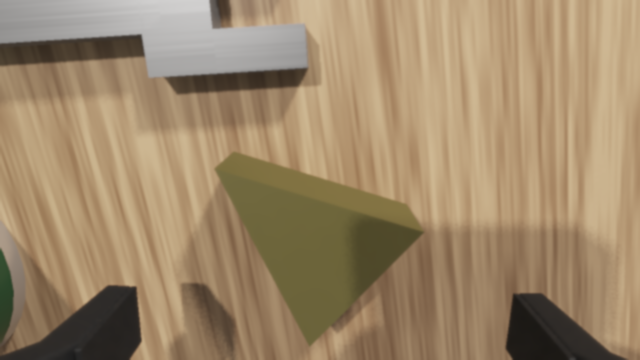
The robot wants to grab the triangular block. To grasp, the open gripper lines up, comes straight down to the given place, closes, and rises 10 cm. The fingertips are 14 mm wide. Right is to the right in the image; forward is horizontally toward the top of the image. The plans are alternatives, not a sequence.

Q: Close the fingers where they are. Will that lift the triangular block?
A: No

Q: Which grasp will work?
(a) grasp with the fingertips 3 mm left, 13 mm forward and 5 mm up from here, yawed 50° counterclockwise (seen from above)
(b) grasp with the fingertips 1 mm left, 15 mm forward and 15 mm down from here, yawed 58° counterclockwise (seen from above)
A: (b)

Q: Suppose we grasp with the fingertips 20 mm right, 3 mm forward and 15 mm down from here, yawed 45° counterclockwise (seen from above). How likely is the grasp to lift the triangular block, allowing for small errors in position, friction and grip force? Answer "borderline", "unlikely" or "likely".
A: borderline
